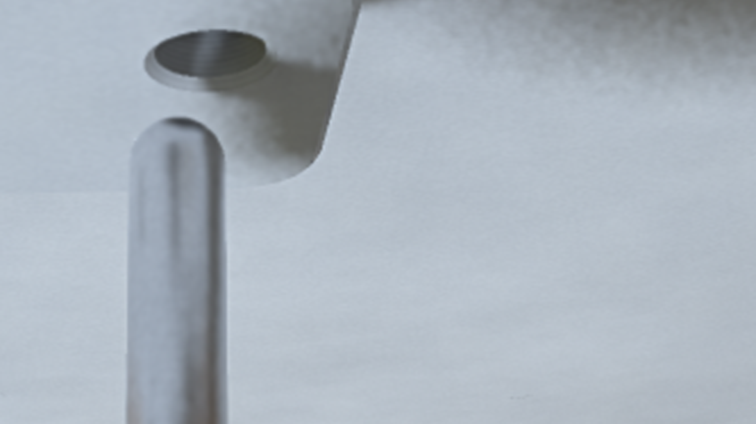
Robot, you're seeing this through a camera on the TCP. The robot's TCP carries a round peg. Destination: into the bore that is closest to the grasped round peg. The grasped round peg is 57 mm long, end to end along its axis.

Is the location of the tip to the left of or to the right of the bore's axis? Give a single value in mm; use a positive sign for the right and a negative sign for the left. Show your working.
Tip at (177, 121), bore at (210, 62)
Gap along the axis ≈ 5.2 mm
Pushed straight in, it lands at (174, 64)
Its miss has a component of 36.1 px to the left
Scale that way ≈ 11.94 px/mm
Offset = 36.1 / 11.94 = 3.0 mm
=> -3.0
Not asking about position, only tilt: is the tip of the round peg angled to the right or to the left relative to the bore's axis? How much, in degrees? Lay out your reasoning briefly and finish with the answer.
Tip at (177, 121)
20 mm back along its center line: (177, 352)
If it were straight, that would be at (186, 352)
The difference has a component of 9.1 px to the left
At about 12.54 px/mm, that's 9.1 / 12.54 = 0.7 mm
Its rear end leans asin(0.7 / 20) = 2° that way, so its tip points to the right
=> 2 deg right
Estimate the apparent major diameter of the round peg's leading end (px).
44
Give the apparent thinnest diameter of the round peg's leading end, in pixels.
19
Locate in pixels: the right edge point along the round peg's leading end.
(199, 121)
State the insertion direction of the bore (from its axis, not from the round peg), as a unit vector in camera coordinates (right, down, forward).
[-0.04, -0.97, 0.26]
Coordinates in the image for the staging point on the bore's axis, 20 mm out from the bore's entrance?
(221, 288)
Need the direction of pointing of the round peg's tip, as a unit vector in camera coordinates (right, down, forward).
[0.00, -0.97, 0.26]
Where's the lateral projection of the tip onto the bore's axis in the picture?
(213, 119)
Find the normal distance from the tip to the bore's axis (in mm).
3.0
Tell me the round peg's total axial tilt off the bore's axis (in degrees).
2
